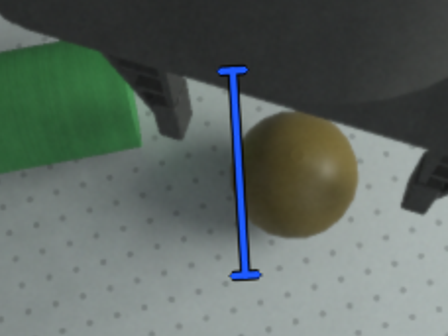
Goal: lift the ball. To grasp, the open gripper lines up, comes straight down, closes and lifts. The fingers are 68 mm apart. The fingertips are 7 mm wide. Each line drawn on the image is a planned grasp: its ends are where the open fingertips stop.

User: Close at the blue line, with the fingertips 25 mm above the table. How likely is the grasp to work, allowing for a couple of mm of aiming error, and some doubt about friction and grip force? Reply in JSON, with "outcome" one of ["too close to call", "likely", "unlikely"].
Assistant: {"outcome": "unlikely"}
